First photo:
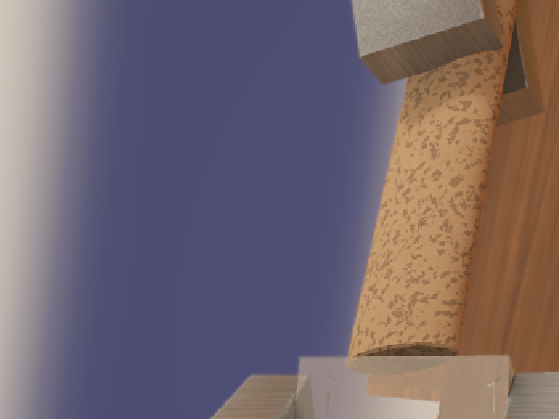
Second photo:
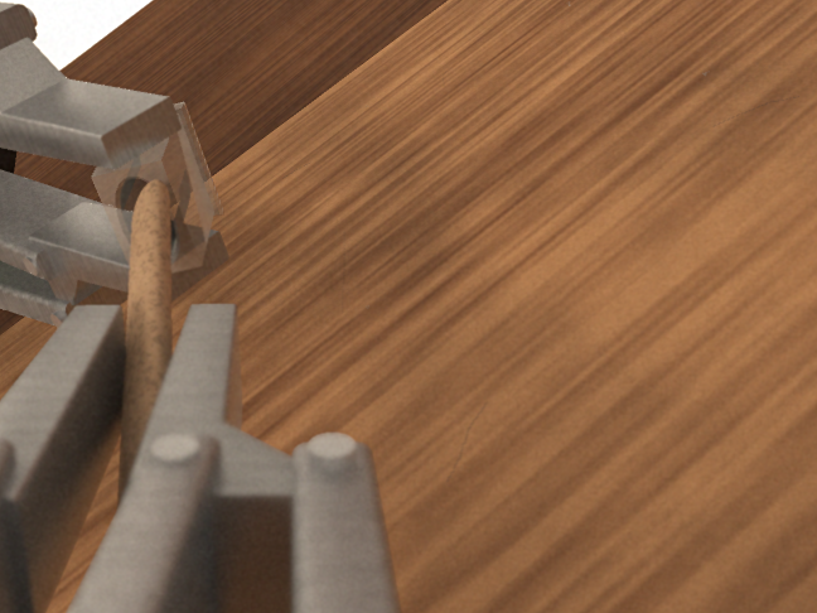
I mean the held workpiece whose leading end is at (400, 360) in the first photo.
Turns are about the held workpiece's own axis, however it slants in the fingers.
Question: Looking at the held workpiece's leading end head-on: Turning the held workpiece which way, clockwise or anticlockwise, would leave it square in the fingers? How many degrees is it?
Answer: 15° clockwise
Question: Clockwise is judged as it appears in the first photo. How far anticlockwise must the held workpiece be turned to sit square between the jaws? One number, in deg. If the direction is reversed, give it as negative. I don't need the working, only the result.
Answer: -15
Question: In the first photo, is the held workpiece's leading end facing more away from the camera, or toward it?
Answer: Toward
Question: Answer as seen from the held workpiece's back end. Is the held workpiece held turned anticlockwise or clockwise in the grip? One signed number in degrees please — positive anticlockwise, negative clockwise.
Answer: -15
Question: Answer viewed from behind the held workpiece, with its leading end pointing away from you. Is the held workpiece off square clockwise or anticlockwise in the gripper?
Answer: Clockwise
